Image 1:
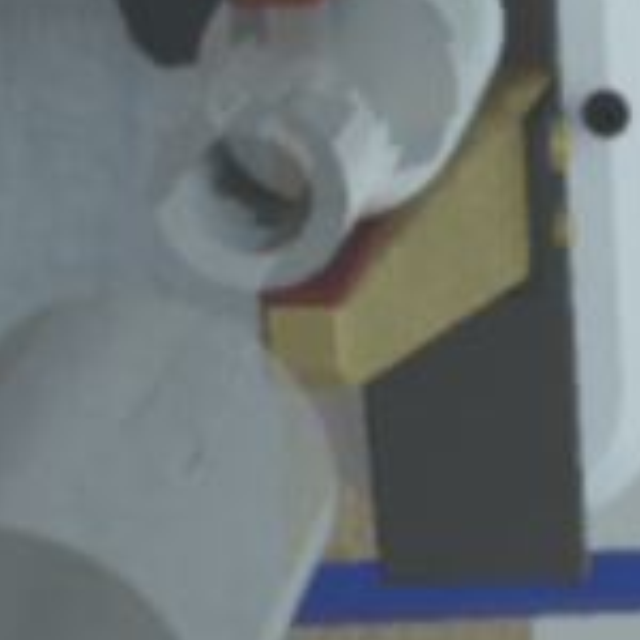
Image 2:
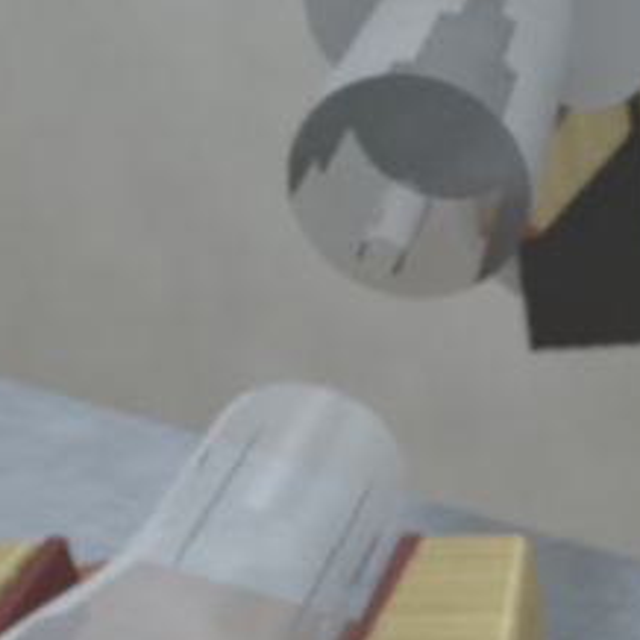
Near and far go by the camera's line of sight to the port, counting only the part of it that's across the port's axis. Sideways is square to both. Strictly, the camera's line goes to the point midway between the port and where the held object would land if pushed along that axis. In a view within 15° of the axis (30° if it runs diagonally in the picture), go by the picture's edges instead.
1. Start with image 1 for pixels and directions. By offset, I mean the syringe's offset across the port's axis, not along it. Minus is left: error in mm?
3.1 mm

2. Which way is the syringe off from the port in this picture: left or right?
right

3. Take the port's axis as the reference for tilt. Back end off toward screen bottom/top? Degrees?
Toward screen bottom, 7.4°

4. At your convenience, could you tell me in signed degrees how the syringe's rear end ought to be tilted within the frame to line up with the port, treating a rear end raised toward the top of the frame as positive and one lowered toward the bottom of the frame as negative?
+7.4°

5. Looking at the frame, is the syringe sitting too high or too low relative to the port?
Too low

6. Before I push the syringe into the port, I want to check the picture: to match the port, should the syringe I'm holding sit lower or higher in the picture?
higher

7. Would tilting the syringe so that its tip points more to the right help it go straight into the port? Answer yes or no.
no

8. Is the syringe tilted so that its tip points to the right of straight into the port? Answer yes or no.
yes
